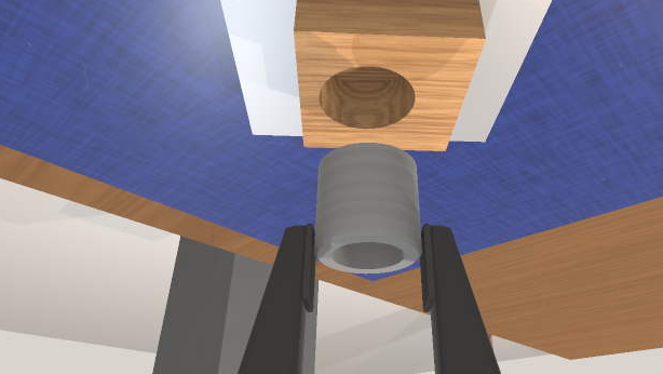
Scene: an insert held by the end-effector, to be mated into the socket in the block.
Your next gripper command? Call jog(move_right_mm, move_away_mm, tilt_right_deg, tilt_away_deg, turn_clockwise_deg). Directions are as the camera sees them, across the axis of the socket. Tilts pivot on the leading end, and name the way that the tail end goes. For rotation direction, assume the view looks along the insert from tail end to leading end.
jog(0.0, 0.6, 0, 0, 0)

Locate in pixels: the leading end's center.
(367, 170)

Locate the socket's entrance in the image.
(367, 100)

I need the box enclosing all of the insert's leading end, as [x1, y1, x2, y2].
[318, 142, 416, 193]

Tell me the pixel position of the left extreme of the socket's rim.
(319, 100)

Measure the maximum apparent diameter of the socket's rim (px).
96

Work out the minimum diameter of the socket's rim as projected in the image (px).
62

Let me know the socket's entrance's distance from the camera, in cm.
15.0 cm

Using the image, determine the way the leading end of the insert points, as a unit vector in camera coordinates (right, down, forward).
[0.00, -0.86, 0.51]

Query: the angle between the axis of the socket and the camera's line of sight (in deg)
50

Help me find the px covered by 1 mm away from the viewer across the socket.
2.1

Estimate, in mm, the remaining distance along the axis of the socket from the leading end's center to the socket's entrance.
25.4 mm

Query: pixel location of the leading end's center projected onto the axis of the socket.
(367, 171)

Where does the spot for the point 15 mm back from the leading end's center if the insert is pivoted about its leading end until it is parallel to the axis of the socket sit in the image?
(367, 219)

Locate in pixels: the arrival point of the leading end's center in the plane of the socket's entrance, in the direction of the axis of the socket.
(367, 98)
